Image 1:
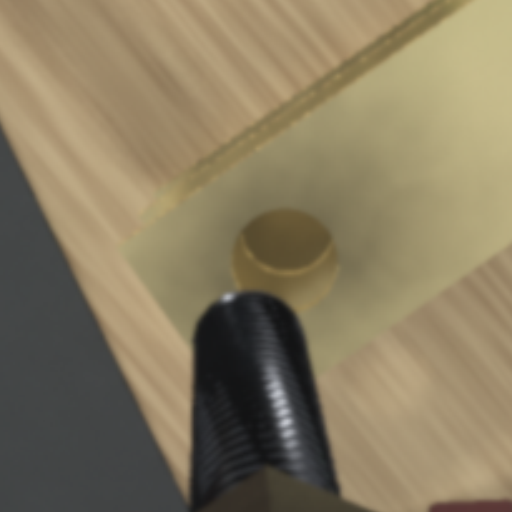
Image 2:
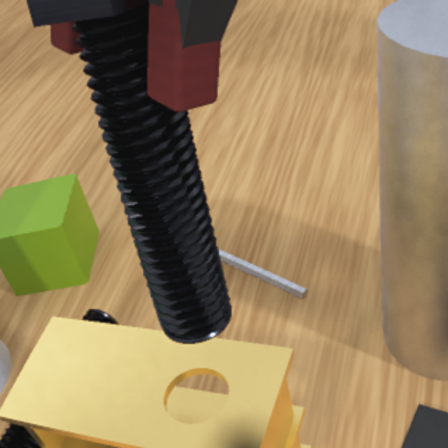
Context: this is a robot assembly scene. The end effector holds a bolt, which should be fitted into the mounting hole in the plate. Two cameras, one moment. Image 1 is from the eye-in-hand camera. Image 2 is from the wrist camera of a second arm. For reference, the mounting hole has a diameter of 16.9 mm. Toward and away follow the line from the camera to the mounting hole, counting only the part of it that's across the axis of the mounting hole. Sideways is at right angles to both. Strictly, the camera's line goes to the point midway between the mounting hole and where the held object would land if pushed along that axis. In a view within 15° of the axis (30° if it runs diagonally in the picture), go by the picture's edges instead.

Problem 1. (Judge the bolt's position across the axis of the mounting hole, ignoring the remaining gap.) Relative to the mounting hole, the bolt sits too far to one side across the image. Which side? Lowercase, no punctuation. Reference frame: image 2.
right
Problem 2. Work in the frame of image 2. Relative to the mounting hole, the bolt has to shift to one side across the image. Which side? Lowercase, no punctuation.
left
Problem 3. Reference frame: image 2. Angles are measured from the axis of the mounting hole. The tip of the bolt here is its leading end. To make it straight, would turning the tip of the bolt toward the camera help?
No
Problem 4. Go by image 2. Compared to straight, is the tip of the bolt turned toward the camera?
Yes
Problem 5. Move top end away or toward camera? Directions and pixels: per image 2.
toward
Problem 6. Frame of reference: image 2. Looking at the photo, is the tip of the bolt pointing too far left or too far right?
It's pointing too far left.
